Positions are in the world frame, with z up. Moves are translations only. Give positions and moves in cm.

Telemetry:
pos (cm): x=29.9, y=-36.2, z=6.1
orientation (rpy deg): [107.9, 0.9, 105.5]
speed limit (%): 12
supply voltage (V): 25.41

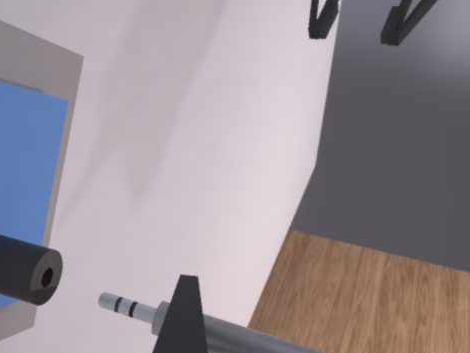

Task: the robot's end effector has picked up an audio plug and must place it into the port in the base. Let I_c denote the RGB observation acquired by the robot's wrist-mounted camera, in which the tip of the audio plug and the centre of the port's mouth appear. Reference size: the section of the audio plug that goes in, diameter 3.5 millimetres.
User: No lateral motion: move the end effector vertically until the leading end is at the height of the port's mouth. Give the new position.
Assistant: x=29.9, y=-36.2, z=5.4

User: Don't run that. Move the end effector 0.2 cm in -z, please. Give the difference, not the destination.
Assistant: x=0.0, y=0.0, z=-0.2
